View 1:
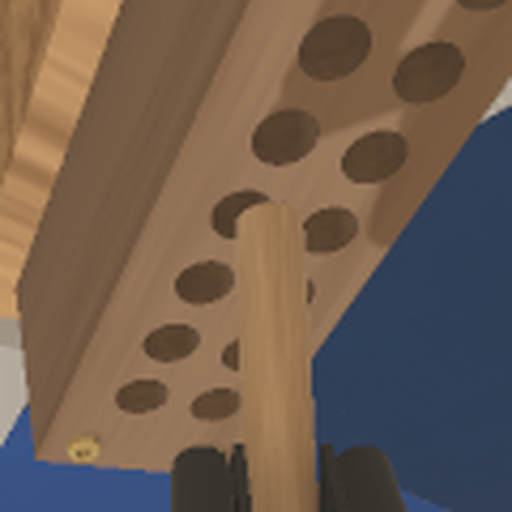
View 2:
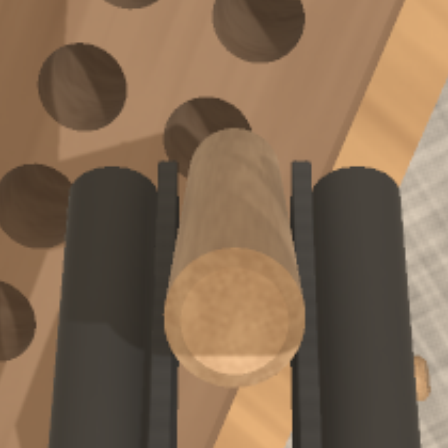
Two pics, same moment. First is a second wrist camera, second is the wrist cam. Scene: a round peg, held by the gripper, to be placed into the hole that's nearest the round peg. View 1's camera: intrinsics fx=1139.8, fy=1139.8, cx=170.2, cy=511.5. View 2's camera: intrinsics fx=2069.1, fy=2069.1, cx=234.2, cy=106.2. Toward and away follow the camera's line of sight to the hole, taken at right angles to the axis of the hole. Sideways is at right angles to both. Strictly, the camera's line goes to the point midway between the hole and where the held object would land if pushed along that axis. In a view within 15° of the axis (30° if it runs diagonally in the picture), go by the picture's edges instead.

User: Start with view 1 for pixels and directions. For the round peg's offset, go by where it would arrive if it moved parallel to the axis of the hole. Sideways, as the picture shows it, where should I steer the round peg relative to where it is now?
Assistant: Further right
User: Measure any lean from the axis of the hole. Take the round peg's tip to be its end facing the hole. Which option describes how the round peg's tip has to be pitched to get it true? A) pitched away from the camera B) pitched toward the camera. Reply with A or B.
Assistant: A
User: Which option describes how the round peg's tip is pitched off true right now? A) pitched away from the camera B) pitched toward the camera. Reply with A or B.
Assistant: B
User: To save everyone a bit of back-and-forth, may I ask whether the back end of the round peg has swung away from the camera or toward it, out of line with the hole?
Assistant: Away
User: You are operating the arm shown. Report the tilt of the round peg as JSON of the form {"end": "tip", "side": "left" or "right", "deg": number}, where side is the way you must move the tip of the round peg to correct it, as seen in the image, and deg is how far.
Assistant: {"end": "tip", "side": "left", "deg": 11.5}
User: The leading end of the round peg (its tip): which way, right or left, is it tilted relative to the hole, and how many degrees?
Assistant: Right, 11.5°
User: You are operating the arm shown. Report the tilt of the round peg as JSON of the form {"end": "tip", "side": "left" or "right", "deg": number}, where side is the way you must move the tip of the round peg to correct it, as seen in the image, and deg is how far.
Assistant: {"end": "tip", "side": "left", "deg": 11.5}
